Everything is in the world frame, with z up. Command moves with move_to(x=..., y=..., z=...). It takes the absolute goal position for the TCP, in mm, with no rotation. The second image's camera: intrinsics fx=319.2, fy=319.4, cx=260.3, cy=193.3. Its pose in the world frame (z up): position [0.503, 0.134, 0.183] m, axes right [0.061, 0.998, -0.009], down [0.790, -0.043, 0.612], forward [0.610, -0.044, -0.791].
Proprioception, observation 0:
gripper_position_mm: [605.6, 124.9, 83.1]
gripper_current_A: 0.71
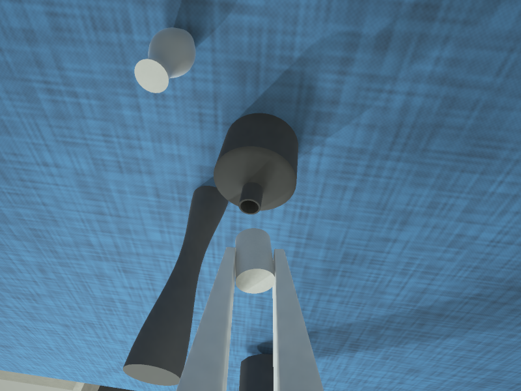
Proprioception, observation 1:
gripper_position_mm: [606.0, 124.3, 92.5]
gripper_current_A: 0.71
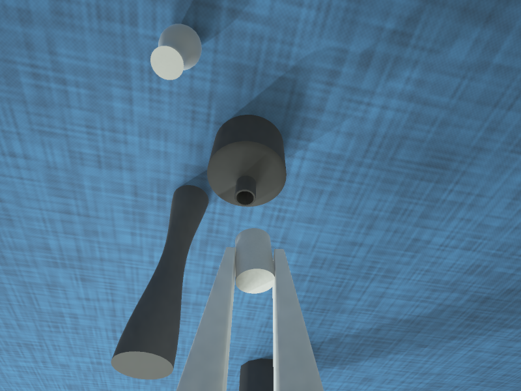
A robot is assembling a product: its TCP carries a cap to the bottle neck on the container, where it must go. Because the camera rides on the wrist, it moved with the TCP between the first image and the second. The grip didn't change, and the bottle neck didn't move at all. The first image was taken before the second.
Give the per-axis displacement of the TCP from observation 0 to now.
[0.4, -0.6, 9.4]

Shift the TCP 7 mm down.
move_to(x=606.0, y=124.3, z=85.5)
